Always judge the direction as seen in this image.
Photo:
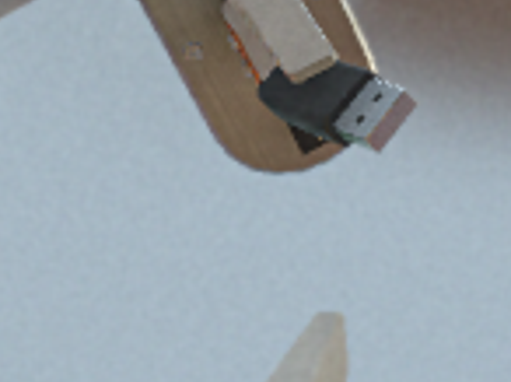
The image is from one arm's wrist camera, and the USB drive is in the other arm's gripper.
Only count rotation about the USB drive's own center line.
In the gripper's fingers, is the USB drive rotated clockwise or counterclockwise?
Counterclockwise
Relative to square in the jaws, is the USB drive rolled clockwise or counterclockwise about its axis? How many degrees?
Counterclockwise, 17°
